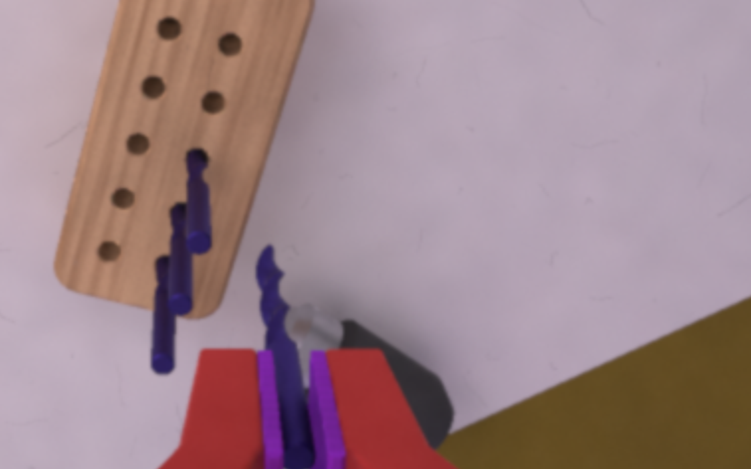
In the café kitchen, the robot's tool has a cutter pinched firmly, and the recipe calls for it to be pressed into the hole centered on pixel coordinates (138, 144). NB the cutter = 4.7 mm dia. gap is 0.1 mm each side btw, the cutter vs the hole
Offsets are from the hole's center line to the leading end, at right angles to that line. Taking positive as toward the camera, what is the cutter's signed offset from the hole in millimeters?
+1.6 mm
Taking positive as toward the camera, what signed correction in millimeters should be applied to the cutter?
-1.6 mm
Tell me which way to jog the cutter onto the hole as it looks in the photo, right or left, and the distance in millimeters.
Left, 23.6 millimeters
